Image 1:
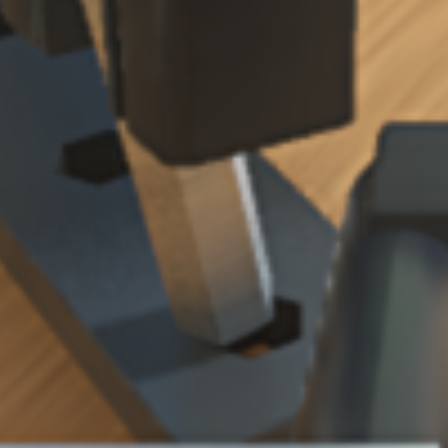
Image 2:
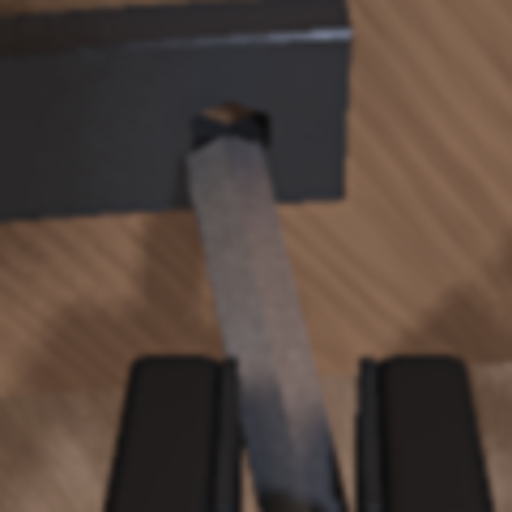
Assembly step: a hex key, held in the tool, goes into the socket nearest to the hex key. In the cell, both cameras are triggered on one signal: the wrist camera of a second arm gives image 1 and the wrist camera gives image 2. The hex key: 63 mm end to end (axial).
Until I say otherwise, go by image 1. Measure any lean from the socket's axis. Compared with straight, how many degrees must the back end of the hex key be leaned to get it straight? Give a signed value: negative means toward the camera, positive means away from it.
+10°

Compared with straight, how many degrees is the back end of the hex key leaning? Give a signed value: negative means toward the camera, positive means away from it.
-10°

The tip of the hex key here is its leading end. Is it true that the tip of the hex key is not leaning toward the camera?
Yes

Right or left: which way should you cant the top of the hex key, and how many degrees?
Right, 5 degrees

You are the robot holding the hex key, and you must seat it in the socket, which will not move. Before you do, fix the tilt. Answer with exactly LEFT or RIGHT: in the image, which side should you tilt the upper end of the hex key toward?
RIGHT

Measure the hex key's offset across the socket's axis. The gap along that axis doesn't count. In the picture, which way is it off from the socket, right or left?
left
